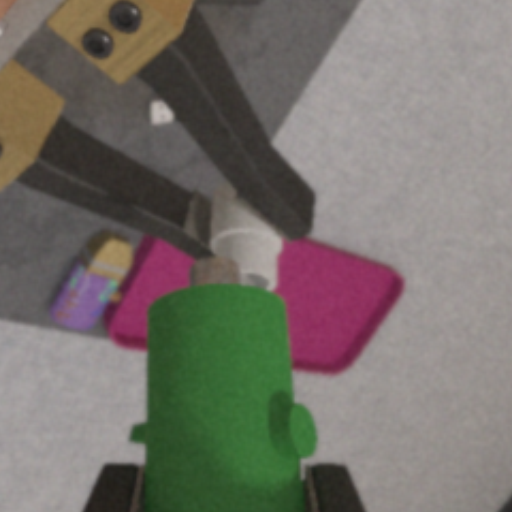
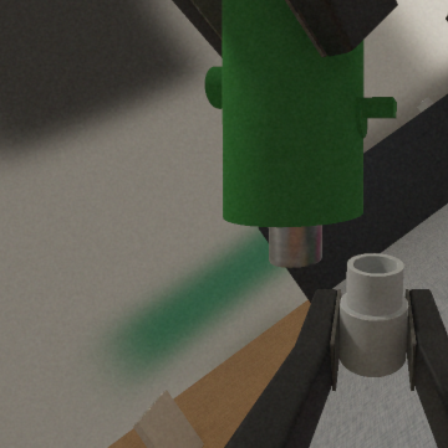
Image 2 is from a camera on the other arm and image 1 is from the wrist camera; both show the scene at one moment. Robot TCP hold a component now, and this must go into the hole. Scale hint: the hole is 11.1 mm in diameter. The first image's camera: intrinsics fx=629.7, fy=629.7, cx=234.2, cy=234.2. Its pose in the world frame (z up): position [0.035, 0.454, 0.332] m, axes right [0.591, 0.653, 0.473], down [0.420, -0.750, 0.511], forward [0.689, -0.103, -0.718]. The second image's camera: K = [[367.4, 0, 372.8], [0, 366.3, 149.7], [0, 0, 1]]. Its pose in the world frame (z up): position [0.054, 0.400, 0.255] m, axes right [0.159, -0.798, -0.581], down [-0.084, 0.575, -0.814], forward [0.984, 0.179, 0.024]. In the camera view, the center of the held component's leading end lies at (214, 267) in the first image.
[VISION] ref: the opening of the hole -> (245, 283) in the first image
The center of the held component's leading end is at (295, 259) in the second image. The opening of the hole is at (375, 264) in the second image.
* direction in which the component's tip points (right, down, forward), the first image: [-0.05, -0.88, 0.47]
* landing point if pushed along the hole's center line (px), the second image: (295, 311)
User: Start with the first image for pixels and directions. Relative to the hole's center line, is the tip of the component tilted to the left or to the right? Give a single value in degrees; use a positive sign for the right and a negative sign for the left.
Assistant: -5
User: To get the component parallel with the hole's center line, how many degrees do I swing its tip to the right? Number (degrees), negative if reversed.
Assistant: 5
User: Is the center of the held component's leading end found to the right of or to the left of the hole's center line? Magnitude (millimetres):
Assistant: left, 6 mm
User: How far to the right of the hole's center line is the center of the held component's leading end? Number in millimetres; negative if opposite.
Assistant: -6
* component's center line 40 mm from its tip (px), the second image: (295, 42)
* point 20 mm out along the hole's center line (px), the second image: (378, 185)
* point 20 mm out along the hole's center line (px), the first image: (243, 367)
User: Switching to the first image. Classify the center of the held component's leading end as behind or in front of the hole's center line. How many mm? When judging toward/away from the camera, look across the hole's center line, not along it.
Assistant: in front, 27 mm
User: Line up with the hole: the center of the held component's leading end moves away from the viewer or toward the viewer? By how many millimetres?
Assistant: away, 27 mm
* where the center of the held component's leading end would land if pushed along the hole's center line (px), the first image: (217, 222)
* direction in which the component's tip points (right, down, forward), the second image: [0.00, 1.00, 0.01]
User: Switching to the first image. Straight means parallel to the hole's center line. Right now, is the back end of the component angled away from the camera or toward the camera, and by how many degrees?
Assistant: Away from the camera, 2 degrees
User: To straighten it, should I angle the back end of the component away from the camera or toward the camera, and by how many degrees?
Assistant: Toward the camera, 2 degrees
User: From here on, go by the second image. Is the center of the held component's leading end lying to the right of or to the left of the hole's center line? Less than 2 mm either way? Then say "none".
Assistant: left
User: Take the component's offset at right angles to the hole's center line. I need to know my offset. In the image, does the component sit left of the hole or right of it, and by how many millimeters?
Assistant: Left of it, 17 mm
